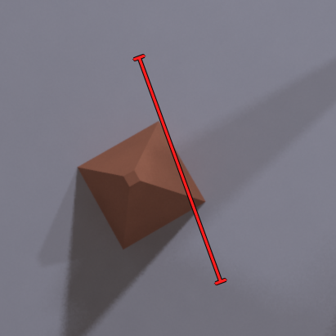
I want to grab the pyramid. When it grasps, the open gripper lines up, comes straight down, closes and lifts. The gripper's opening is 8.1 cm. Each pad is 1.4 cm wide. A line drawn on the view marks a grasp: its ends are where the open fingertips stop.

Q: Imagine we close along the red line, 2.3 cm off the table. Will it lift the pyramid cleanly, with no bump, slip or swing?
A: No.
